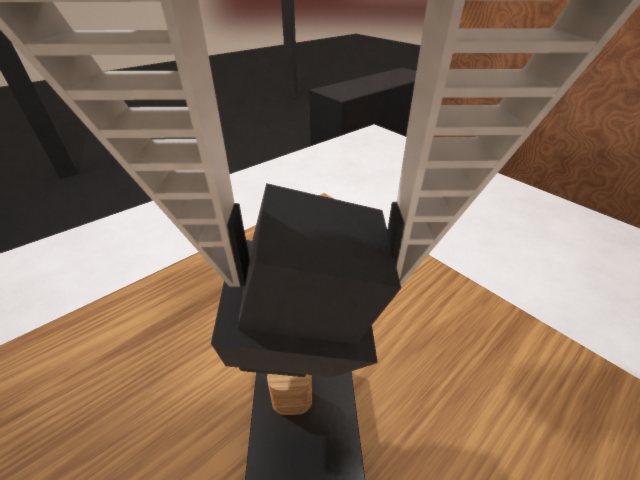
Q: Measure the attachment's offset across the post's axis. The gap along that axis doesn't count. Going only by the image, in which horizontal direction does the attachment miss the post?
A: Leftward

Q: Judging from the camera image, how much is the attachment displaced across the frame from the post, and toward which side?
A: 5 mm toward the left

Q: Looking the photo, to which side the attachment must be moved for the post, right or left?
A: Right

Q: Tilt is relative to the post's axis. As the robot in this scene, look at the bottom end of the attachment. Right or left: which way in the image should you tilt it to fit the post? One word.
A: right

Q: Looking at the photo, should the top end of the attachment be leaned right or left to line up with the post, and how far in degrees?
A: Left, 16°

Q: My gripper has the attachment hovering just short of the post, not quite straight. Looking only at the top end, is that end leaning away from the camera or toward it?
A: Toward the camera.

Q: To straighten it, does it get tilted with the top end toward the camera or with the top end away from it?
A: Top away
